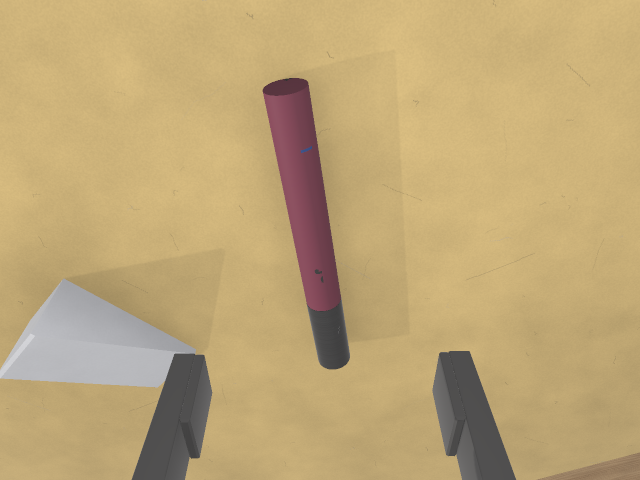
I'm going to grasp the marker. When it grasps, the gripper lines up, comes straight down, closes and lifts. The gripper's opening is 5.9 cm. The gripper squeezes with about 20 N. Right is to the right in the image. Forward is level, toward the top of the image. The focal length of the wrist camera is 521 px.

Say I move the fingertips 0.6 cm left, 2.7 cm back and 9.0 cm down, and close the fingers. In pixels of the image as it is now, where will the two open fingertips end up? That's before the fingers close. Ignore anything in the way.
[238, 246] and [375, 244]

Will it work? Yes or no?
Yes
